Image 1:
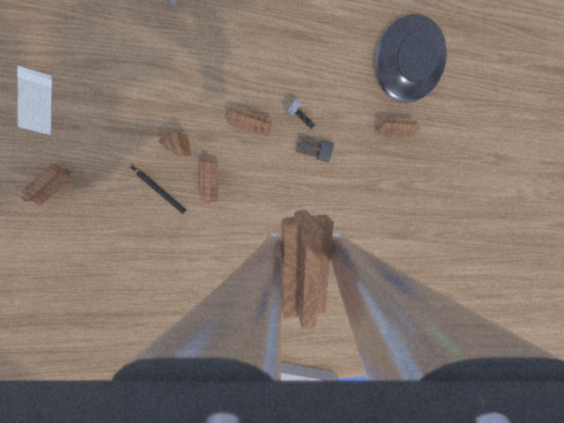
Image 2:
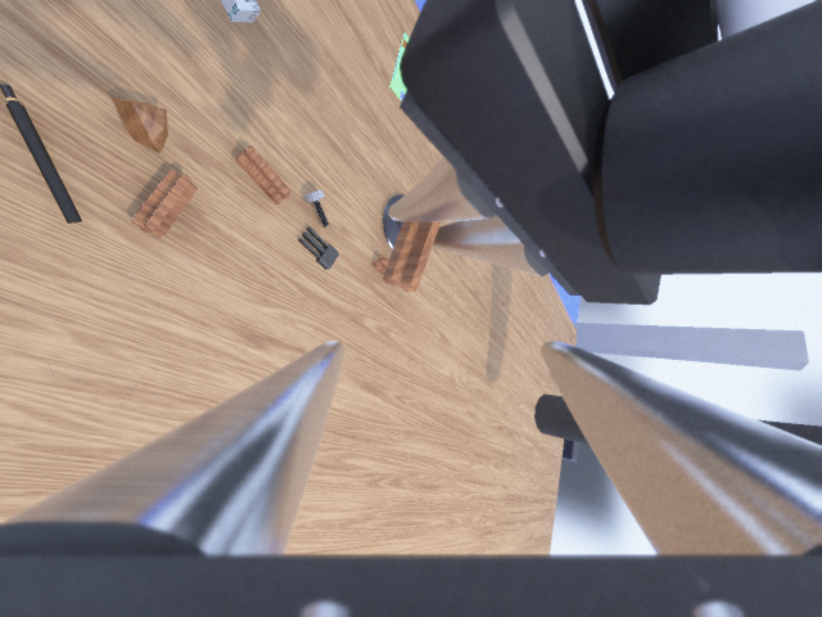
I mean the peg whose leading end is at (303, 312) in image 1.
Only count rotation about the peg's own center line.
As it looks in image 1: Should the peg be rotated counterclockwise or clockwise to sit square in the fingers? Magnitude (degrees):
Clockwise, 9.9°

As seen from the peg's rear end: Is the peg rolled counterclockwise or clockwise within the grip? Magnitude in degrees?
Counterclockwise, 9.9°

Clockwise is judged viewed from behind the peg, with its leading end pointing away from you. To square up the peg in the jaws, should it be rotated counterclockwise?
No
